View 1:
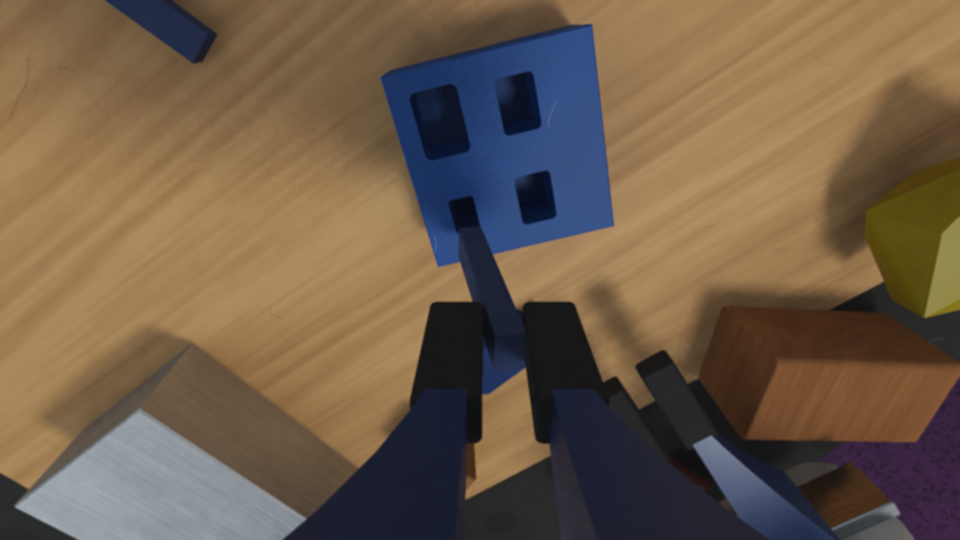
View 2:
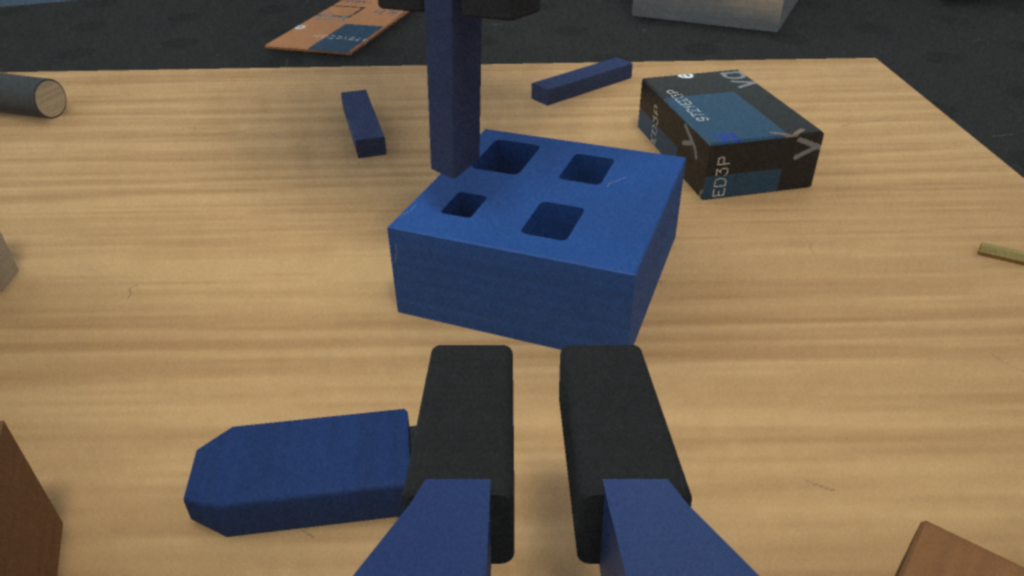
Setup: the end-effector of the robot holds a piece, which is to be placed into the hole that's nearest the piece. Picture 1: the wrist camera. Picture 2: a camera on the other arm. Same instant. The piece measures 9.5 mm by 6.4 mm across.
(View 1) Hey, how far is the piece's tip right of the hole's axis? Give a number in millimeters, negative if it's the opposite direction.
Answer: 0.8
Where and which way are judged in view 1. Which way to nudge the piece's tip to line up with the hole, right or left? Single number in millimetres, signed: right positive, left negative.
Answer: -0.8
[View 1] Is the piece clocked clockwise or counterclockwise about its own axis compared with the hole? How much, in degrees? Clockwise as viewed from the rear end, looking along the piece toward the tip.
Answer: Clockwise, 13 degrees
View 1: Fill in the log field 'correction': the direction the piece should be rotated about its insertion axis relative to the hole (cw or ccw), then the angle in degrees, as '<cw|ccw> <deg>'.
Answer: ccw 13
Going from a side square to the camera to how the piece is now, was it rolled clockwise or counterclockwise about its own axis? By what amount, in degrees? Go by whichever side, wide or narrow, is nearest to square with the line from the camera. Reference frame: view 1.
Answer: Clockwise, 17 degrees
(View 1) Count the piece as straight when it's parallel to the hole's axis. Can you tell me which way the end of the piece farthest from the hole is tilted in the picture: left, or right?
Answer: Right
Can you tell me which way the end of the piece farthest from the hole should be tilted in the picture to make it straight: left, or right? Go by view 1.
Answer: Left
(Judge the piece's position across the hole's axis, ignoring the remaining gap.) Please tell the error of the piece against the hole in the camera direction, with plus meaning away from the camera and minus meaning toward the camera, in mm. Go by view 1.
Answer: +3.7 mm
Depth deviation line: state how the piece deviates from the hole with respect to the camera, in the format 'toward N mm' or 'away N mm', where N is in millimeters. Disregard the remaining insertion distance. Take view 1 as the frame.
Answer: away 3.7 mm
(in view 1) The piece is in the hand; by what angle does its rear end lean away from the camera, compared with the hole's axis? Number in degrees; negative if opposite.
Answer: 7
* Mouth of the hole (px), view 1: (464, 215)
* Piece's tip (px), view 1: (469, 242)
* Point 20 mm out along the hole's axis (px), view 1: (466, 242)
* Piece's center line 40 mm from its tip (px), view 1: (504, 337)
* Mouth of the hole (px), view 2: (464, 204)
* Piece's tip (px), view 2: (455, 163)
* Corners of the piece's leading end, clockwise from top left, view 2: (429, 168), (456, 147), (480, 158), (453, 179)
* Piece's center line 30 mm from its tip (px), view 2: (454, 29)
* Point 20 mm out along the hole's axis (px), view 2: (459, 121)
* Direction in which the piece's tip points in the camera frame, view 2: [-0.04, 0.70, 0.71]
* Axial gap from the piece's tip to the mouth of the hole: 12.0 mm
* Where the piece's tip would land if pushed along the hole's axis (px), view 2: (458, 212)
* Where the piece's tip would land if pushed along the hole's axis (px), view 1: (468, 226)
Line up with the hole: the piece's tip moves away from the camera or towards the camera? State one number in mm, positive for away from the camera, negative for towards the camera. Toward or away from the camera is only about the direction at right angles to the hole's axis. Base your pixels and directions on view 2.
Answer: 3.5
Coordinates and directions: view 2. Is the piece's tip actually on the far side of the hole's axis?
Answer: No
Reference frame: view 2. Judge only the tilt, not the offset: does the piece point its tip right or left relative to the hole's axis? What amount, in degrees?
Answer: Left, 2 degrees
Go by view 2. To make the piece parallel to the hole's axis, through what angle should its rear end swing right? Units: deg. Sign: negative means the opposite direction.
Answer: -2
